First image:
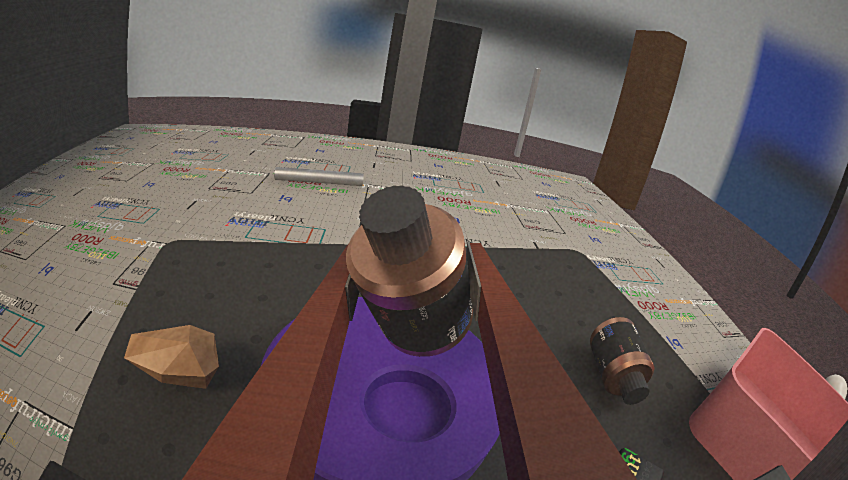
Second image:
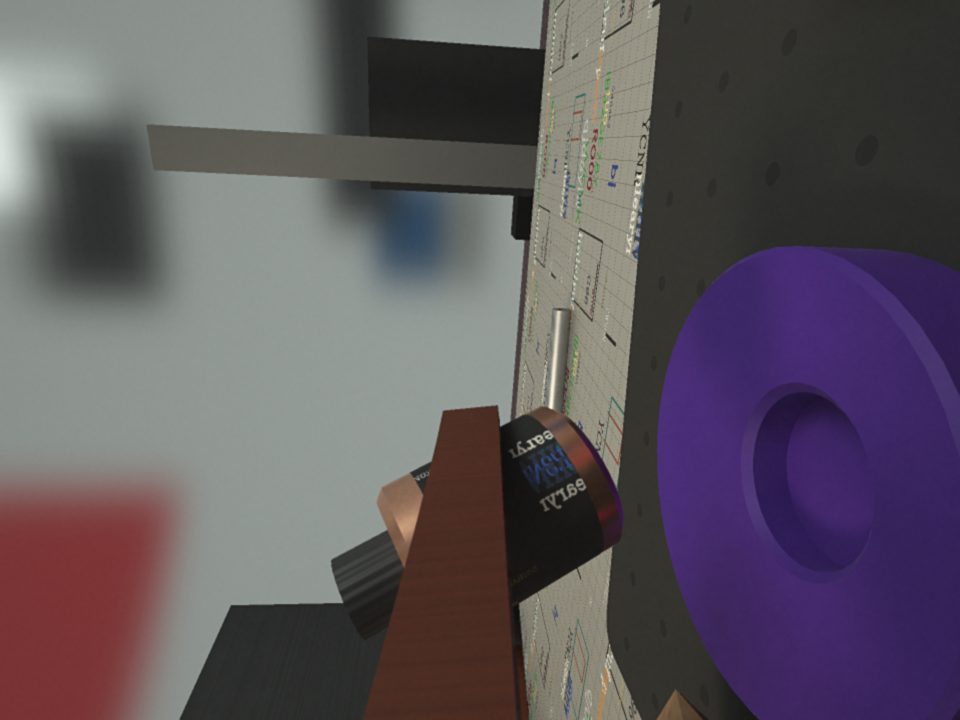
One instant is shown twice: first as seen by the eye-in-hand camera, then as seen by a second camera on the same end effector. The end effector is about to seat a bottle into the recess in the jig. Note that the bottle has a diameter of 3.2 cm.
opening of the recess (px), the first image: (408, 400)
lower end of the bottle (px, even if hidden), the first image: (427, 316)
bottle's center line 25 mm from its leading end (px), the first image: (413, 275)
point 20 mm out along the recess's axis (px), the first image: (415, 371)
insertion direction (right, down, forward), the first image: [-0.17, 0.86, 0.48]
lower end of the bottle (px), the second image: (581, 469)
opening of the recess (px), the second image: (795, 479)
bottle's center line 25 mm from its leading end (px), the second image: (478, 527)
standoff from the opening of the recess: 46.1 mm
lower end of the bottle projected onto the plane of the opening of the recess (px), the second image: (786, 470)
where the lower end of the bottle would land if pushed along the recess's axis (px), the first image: (408, 394)

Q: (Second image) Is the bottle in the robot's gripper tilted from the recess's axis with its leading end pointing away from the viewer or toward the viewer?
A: away

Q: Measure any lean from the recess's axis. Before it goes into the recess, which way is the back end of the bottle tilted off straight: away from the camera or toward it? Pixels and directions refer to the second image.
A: The back end is tilted 4.9° toward the camera.

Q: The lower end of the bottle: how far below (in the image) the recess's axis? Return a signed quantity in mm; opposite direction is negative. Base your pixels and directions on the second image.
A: -1.9

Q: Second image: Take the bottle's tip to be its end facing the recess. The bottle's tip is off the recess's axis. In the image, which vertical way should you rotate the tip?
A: Down

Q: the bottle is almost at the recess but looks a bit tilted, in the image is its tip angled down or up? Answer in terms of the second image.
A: its tip is angled up.

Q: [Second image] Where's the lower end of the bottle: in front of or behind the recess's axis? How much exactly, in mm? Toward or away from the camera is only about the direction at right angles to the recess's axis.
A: 2.9 mm behind

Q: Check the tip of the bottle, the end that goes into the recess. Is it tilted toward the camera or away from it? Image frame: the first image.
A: Away from it

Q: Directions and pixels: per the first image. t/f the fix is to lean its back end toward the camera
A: false
